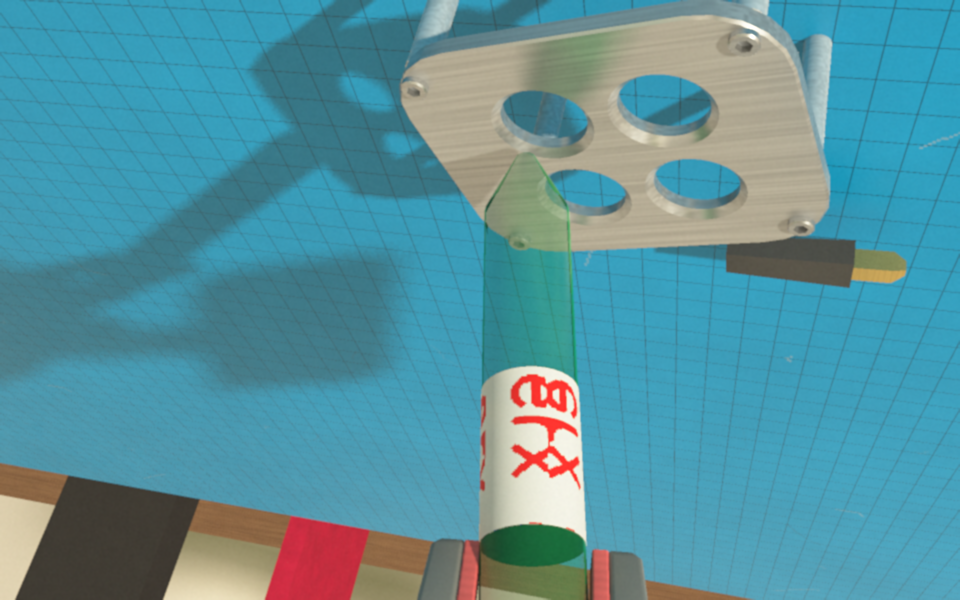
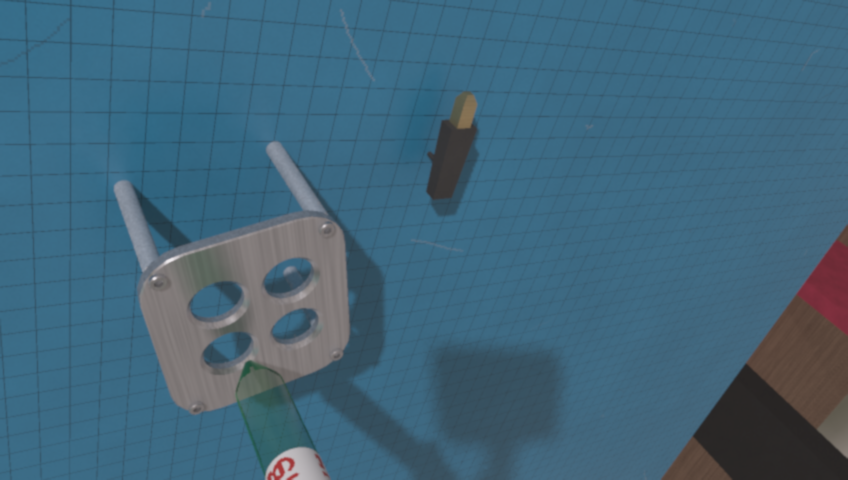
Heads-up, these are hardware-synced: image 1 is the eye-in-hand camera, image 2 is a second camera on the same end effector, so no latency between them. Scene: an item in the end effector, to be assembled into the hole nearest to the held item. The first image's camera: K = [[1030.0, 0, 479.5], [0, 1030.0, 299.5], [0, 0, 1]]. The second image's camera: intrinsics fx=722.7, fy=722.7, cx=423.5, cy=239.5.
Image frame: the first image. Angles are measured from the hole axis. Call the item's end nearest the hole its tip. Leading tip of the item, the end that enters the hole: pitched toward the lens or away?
Away
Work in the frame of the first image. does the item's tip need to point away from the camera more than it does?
no
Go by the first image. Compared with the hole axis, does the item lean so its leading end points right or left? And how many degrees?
Left, 10.8°
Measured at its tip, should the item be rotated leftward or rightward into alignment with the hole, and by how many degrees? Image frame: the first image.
Rightward, 10.8°
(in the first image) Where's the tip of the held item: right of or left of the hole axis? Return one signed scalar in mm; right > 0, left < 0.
-1.3
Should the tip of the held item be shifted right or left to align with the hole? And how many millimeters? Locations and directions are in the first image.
Right, 1.3 mm
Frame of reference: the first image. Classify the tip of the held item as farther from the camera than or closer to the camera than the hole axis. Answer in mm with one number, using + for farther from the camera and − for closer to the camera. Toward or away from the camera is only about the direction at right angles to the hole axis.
5.5
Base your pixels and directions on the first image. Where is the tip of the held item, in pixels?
(525, 159)
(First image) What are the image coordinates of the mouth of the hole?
(542, 125)
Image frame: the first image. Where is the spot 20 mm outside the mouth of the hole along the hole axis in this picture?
(516, 229)
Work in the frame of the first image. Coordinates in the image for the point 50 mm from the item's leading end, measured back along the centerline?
(530, 427)
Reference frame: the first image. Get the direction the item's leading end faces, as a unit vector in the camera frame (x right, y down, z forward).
[0.01, -0.80, 0.59]
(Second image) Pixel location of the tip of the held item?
(249, 365)
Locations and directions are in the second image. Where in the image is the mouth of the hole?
(230, 353)
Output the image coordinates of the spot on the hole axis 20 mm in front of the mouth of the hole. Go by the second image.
(253, 407)
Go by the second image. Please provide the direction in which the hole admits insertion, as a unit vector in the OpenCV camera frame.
[-0.47, -0.60, 0.64]
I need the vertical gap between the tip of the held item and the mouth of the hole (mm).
3.1 mm
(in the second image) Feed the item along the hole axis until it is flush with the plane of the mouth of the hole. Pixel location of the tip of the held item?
(246, 357)
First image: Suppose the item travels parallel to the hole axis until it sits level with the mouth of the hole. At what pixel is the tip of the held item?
(529, 144)
